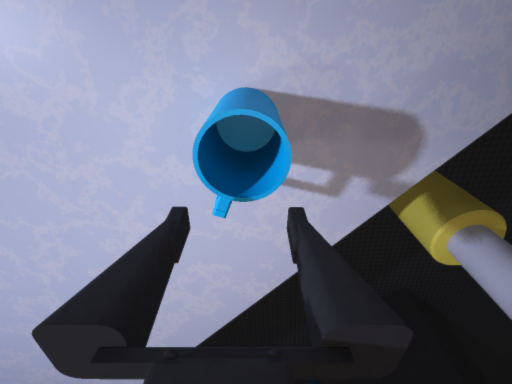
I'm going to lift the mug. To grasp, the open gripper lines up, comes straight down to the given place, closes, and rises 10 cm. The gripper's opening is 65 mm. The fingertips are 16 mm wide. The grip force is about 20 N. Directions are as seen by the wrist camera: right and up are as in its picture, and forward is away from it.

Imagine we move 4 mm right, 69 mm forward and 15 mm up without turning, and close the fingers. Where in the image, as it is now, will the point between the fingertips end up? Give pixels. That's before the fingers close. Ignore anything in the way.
(247, 194)

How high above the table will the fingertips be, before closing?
60 mm

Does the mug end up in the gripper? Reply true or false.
true
